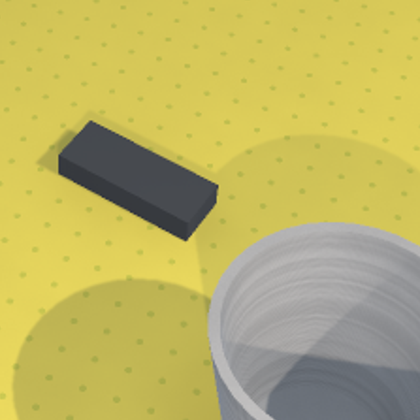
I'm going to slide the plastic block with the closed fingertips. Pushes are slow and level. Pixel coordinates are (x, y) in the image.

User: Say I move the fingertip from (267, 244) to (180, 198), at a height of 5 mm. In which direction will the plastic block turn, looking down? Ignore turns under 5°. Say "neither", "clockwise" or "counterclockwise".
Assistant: neither
